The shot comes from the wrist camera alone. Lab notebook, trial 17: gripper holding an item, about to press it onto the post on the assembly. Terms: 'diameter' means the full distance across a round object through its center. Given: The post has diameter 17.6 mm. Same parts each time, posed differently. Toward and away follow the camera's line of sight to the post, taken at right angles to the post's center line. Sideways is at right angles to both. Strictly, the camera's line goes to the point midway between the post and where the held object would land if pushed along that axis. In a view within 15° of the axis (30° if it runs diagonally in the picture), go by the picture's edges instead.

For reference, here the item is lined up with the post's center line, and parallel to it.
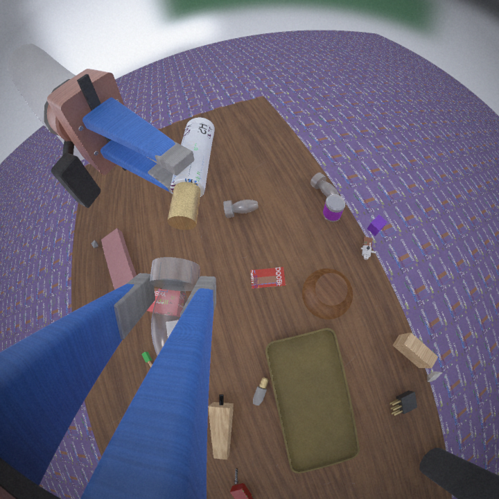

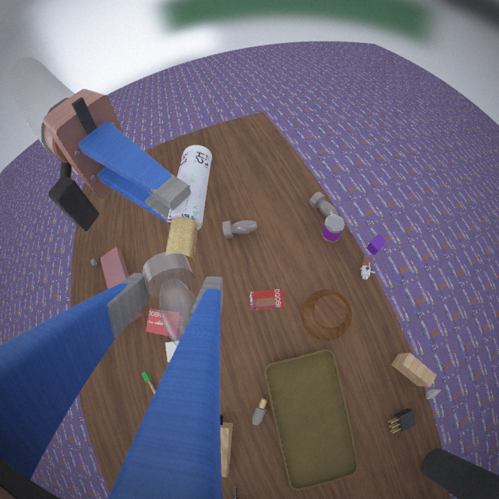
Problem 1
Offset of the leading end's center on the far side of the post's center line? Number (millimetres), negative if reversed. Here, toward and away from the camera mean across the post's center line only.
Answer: -2.1

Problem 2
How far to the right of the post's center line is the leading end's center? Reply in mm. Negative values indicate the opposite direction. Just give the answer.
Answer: -7.6

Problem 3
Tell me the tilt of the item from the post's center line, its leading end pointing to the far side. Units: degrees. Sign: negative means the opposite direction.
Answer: 20

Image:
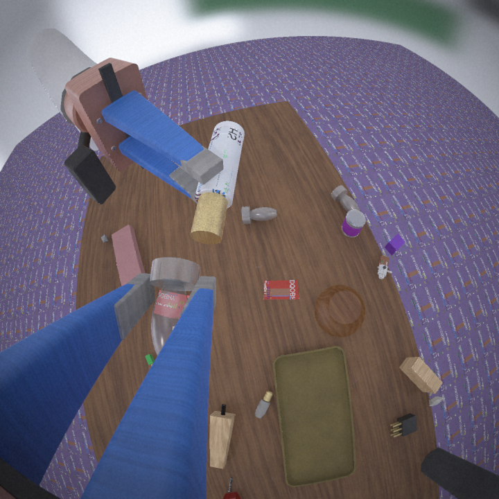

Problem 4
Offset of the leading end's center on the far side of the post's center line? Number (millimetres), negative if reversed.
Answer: 8.6

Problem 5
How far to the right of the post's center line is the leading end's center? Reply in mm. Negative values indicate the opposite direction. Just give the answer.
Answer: -13.1

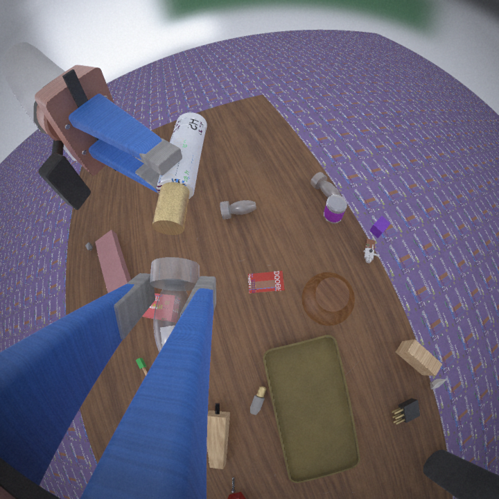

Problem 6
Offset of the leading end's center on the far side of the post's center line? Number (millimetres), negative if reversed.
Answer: 9.9

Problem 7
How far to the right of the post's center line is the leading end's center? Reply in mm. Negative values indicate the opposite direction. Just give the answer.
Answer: 7.0

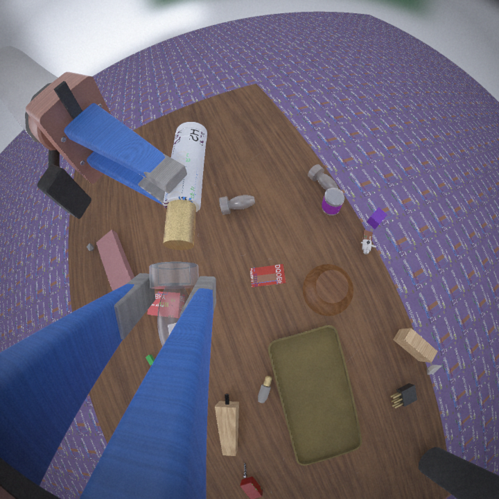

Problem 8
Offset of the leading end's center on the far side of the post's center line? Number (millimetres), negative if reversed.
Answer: -0.1

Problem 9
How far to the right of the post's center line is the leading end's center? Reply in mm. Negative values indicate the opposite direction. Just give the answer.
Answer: -2.0

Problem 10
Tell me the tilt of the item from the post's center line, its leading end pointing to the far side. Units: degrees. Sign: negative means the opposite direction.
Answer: -4
